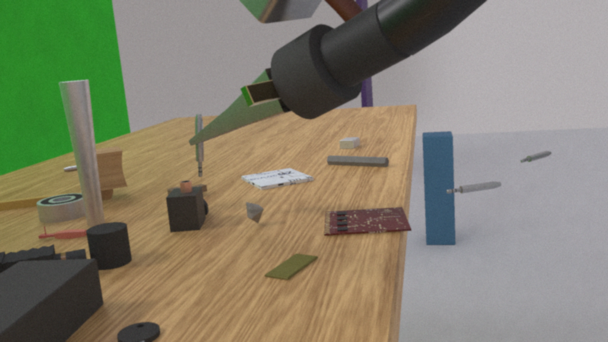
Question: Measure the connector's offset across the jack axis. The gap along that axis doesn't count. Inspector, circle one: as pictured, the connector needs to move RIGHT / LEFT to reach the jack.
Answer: Left

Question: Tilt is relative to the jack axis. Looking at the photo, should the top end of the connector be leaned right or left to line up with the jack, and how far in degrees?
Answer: Left, 5°

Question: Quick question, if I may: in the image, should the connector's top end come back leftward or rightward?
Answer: It should come back 5° leftward.
